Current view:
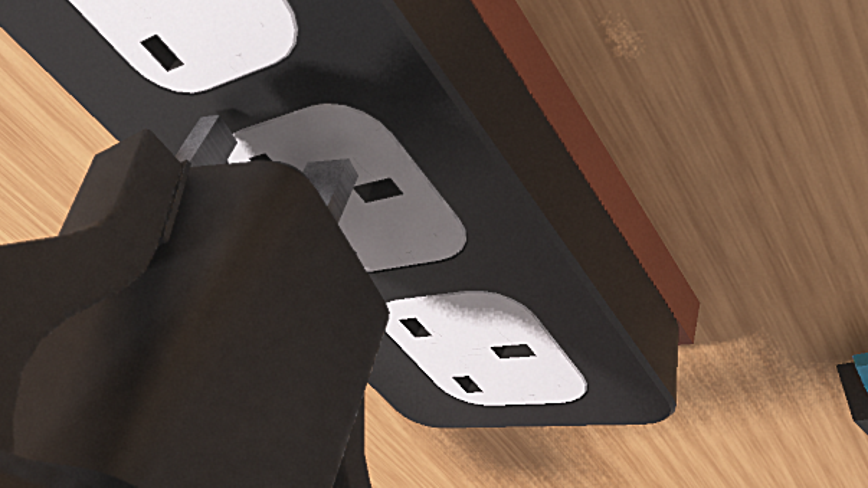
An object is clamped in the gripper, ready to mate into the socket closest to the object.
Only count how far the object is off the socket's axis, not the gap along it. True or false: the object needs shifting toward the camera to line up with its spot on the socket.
False

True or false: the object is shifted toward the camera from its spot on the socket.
True

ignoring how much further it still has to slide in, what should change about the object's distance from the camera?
make it farther

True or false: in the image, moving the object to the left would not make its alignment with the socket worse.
False

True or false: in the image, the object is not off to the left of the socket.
False

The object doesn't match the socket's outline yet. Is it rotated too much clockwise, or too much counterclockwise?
It's rotated too much clockwise.

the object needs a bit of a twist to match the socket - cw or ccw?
ccw

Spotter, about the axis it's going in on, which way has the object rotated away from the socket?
Clockwise
